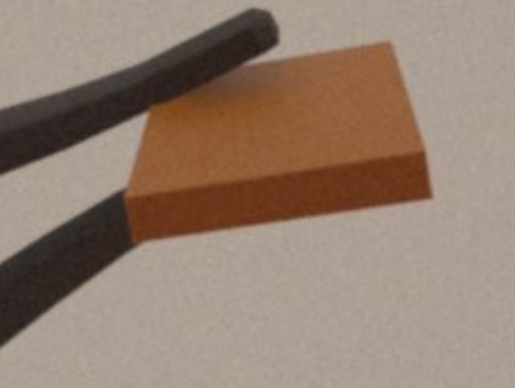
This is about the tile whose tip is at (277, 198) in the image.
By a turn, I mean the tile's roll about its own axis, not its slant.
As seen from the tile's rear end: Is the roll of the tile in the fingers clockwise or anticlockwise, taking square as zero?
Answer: anticlockwise
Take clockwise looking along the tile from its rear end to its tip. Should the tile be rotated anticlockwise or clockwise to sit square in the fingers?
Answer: clockwise
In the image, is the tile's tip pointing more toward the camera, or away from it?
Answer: toward
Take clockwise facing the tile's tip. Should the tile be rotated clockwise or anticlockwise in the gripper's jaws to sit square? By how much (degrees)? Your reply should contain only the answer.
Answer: anticlockwise, 17 deg
